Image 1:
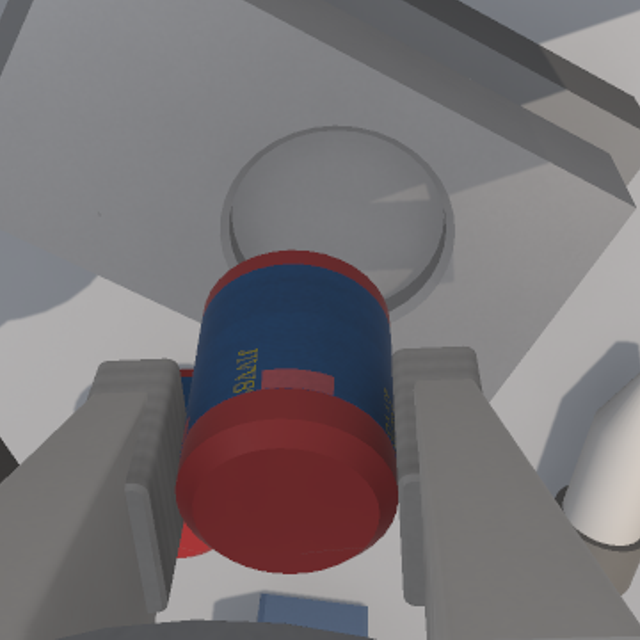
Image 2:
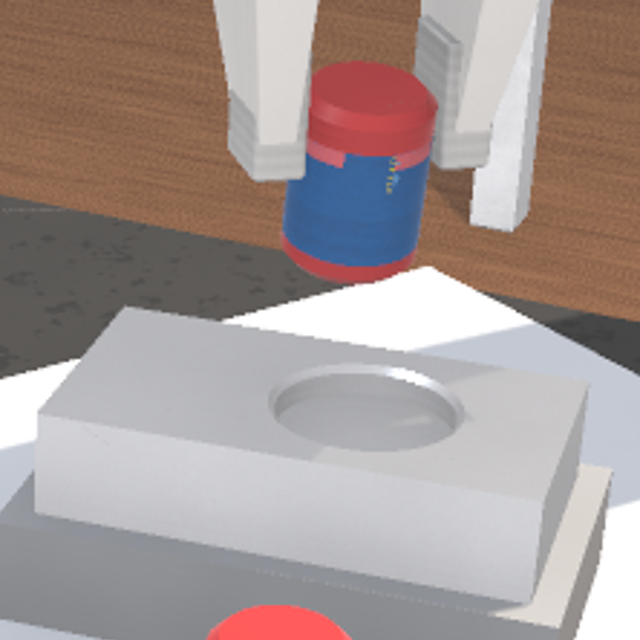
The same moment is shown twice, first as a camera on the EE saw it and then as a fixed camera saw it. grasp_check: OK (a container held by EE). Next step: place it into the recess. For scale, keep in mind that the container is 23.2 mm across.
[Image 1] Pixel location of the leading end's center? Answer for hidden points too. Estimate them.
(296, 314)
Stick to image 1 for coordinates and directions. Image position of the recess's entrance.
(337, 234)
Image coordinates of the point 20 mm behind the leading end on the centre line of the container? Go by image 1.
(290, 430)
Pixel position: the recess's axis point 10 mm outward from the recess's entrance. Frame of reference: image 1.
(335, 267)
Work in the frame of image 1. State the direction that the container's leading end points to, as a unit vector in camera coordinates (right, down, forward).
[0.03, -0.57, 0.82]
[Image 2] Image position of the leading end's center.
(347, 255)
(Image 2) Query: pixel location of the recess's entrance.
(366, 406)
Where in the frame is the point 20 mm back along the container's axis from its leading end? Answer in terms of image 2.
(360, 151)
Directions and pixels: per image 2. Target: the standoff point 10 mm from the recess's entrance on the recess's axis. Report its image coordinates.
(370, 354)
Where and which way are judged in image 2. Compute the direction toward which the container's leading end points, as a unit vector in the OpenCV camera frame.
[-0.07, 0.81, 0.59]
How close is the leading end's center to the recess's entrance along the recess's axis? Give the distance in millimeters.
27.5 mm
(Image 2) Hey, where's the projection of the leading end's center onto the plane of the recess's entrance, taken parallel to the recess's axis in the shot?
(336, 400)
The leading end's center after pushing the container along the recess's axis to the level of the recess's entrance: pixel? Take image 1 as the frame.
(305, 215)
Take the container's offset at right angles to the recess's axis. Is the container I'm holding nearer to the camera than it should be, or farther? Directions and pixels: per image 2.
It's farther than it should be.
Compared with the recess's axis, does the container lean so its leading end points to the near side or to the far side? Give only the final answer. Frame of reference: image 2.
far side
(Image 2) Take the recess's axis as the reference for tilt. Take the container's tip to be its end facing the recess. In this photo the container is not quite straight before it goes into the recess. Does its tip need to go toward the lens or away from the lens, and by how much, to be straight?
Toward the lens, 8°
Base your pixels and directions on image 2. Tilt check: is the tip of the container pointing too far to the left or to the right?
left
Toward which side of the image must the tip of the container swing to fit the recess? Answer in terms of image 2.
Right
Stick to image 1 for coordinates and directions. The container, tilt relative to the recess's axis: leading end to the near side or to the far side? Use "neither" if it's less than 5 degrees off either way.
near side
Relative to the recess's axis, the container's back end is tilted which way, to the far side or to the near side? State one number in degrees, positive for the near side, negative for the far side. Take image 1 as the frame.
-8
